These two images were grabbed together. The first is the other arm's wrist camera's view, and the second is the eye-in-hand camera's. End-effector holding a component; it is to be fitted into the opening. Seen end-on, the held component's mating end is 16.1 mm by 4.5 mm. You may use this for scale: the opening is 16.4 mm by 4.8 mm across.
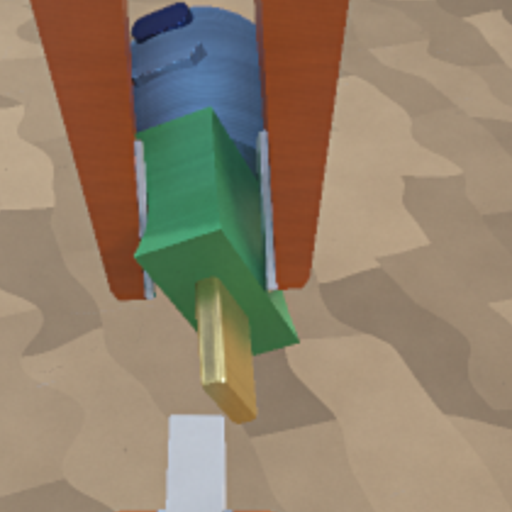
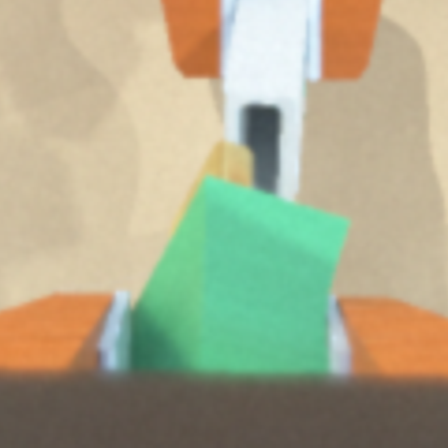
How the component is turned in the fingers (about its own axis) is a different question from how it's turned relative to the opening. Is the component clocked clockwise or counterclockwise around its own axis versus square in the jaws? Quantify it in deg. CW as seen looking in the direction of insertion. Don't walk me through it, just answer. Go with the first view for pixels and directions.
22° clockwise

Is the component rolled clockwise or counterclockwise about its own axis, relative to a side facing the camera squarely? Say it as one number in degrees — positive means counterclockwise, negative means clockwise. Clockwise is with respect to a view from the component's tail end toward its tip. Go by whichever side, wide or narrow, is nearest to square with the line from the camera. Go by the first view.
-21

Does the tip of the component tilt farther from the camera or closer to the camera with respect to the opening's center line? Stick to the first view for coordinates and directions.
Closer

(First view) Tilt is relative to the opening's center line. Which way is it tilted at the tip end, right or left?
right

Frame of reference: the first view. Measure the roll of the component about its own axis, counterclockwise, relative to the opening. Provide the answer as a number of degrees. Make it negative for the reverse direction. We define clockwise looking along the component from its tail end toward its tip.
-22

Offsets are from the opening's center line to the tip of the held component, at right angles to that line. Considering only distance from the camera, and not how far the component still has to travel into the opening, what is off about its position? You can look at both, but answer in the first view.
It is too close to the camera

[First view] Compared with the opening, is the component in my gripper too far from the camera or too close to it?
It's too close to the camera.

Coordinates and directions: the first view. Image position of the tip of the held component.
[230, 403]

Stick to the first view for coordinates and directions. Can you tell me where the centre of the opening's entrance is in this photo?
[199, 441]

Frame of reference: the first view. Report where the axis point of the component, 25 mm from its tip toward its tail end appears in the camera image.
[220, 281]

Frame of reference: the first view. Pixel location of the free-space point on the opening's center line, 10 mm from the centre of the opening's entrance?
[200, 388]

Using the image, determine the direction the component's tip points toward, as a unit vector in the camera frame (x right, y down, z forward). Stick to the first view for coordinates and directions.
[0.05, 0.89, -0.45]

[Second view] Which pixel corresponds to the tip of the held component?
[210, 189]

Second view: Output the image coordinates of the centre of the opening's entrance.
[258, 162]

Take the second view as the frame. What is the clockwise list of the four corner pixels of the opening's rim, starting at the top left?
[239, 104], [281, 107], [277, 216], [237, 214]

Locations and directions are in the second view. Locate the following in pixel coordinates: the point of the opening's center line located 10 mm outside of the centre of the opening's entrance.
[251, 217]

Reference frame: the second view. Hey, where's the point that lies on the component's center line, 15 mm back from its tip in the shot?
[207, 283]

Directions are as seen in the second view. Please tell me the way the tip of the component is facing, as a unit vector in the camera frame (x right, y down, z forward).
[0.01, -0.69, 0.72]

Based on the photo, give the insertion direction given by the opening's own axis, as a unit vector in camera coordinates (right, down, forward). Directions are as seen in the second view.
[0.09, -0.65, 0.76]

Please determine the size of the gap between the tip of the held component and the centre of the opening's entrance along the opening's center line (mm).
6.7

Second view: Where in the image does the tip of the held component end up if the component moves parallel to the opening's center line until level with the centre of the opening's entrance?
[216, 153]

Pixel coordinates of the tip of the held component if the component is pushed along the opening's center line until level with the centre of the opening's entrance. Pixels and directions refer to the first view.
[229, 439]
